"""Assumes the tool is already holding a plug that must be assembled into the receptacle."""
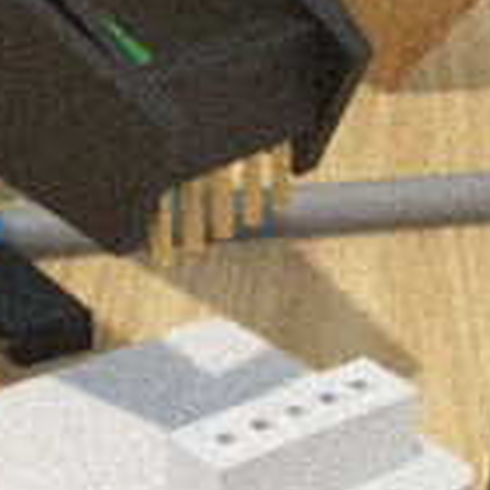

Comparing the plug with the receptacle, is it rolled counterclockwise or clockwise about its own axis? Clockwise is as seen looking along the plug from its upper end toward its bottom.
counterclockwise

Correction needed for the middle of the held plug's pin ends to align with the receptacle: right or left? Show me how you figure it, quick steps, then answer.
Bottom at (224, 236), receptacle at (295, 409)
Gap along the axis ≈ 15.9 mm
Pushed straight in, it lands at (222, 359)
Its miss has a component of 74.6 px left
Scale that way ≈ 8.44 px/mm
Offset = 74.6 / 8.44 = 8.8 mm
Answer: right

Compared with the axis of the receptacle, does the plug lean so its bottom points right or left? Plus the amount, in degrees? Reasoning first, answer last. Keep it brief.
Bottom at (224, 236)
20 mm back along its center line: (218, 60)
If it were straight, that would be at (226, 63)
The difference has a component of 8.6 px left
At about 9.17 px/mm, that's 8.6 / 9.17 = 0.9 mm
Its upper end leans asin(0.9 / 20) = 3° that way, so its bottom points right
Answer: right, 3°

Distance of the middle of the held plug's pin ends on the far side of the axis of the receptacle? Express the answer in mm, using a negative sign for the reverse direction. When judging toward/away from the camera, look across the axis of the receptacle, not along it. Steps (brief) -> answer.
Bottom at (224, 236), receptacle at (295, 409)
Gap along the axis ≈ 15.9 mm
Pushed straight in, it lands at (222, 359)
Its miss has a component of 48.3 px farther from the camera
Scale that way ≈ 4.15 px/mm
Offset = 48.3 / 4.15 = 11.6 mm
Answer: 11.6
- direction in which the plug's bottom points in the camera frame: [0.04, 0.82, 0.57]
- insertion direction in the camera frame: [-0.01, 0.78, 0.62]
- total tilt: 4°
